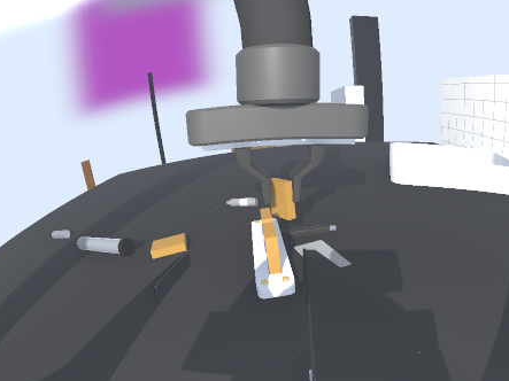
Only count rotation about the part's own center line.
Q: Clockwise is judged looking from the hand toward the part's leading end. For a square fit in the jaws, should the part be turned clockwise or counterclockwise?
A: clockwise
